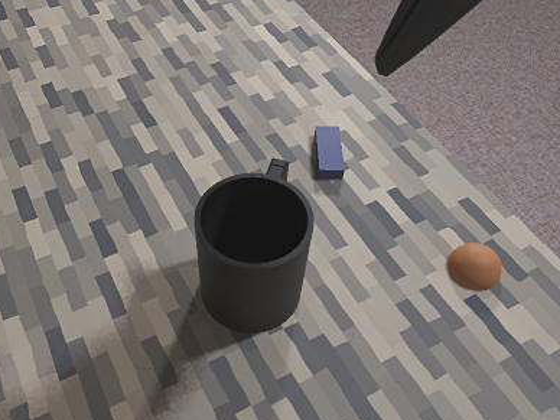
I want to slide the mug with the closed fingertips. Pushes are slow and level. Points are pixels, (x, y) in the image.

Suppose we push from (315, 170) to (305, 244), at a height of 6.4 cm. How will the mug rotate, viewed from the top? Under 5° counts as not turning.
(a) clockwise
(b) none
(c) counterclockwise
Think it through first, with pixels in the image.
In the image, it goes mostly down.
The center of mass is at (254, 252). Projected to the push's height, it's at (256, 225).
The push's line passes right of the center of mass.
Pushing down, right of the center of mass, turns it clockwise.
Answer: a
